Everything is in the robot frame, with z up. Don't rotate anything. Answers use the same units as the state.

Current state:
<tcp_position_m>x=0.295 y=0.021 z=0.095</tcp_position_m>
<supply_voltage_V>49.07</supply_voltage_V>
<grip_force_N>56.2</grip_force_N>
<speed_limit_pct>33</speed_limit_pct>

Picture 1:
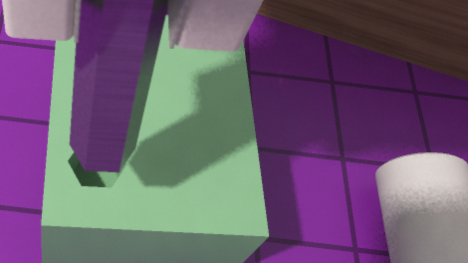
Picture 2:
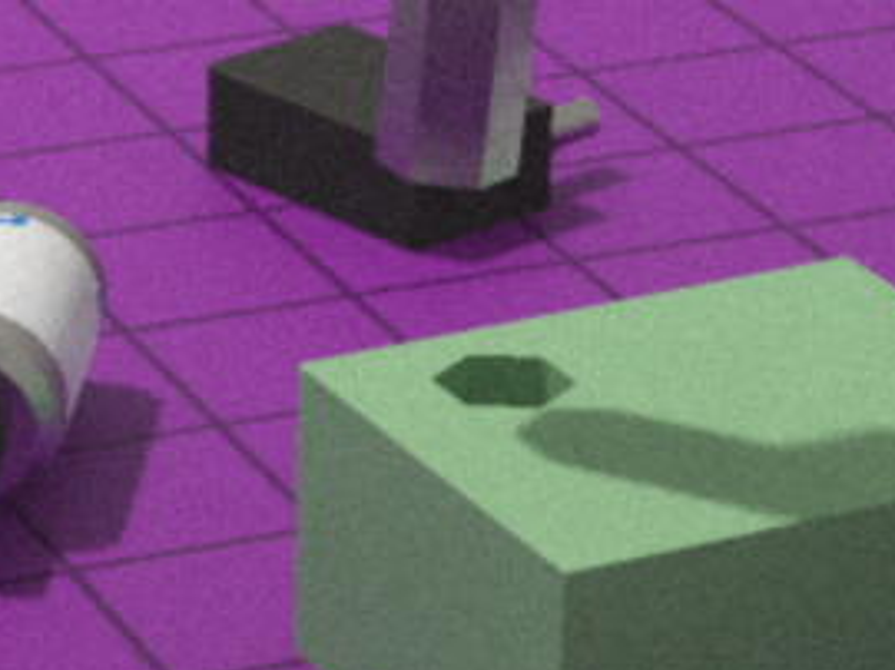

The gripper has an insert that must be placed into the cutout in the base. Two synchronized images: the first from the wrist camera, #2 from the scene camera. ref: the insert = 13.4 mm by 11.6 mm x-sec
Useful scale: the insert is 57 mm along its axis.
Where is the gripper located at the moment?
x=0.295 y=0.021 z=0.095
